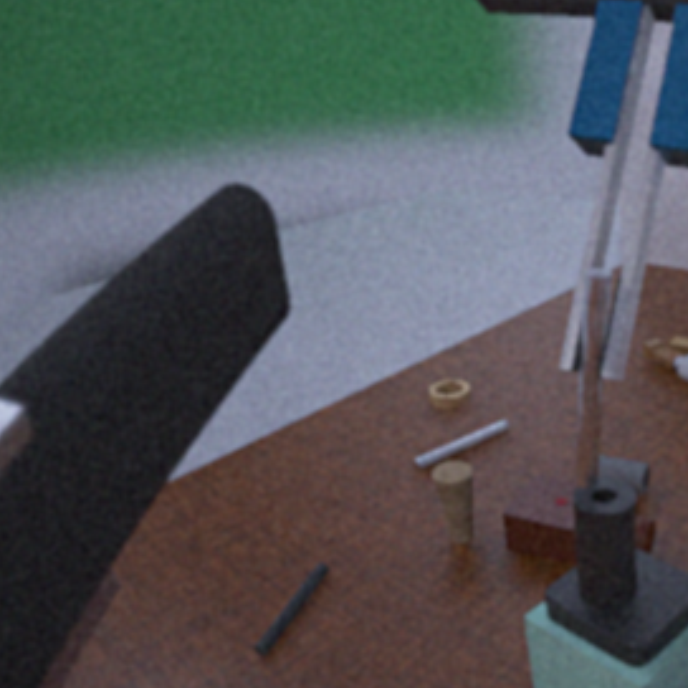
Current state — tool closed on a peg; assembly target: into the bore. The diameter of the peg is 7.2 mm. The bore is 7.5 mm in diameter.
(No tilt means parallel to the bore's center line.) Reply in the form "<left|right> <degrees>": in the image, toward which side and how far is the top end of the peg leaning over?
right 4
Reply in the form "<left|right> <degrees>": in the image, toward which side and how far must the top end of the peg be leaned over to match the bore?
left 4
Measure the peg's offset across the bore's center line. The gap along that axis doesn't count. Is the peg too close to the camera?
No.
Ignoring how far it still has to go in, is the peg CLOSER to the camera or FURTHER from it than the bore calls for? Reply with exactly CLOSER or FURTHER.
FURTHER
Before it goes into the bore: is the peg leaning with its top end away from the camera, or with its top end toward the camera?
toward
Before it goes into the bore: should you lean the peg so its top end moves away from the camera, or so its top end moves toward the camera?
away
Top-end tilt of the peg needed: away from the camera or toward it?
The top end needs tilting 3° away from the camera.
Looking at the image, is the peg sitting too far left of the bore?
Yes
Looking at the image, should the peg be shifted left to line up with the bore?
No
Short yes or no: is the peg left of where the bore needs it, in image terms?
Yes
